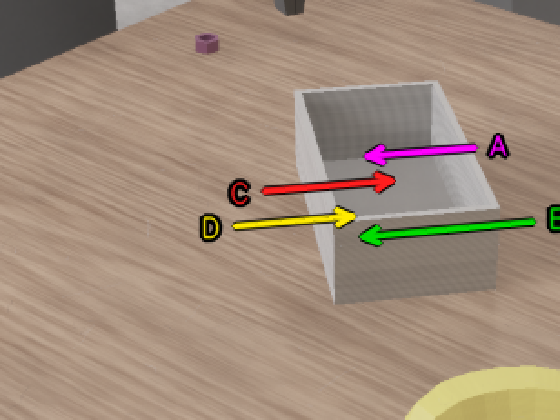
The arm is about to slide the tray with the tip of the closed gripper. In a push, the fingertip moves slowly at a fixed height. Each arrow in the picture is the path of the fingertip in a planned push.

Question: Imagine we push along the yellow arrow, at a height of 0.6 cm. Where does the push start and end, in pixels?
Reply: From [235, 226] to [351, 216]

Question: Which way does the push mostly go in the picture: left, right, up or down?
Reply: right

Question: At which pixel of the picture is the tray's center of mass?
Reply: [389, 194]

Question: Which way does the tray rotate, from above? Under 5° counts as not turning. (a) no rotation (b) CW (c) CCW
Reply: a
